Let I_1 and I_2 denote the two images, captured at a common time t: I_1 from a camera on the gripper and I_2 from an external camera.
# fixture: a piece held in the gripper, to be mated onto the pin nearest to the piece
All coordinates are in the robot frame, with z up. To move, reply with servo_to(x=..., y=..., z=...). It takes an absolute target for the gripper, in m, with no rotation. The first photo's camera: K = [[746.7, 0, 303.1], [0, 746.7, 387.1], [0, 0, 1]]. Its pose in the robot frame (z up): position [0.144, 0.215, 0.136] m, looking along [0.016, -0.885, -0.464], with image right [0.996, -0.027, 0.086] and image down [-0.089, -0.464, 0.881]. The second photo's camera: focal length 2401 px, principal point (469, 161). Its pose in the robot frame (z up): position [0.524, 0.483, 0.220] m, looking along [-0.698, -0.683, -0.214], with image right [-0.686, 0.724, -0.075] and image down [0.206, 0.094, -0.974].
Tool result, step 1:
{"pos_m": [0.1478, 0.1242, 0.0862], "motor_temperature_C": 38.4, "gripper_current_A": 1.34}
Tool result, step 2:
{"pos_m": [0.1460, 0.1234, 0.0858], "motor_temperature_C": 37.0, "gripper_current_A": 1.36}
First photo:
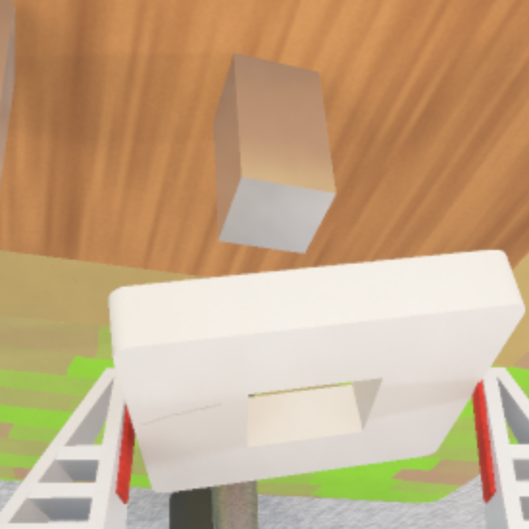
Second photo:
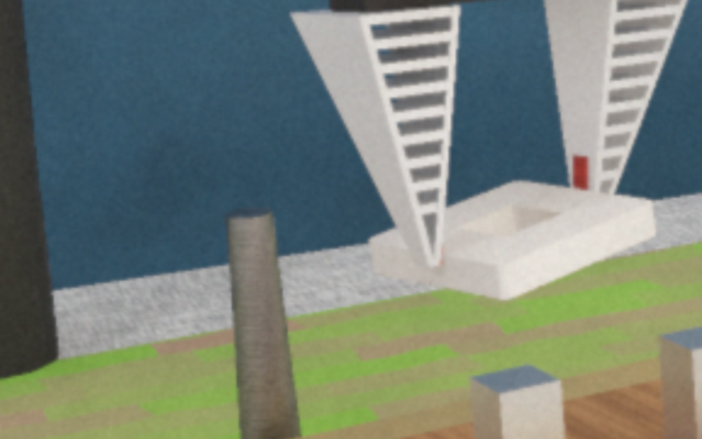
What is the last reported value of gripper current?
1.36 A
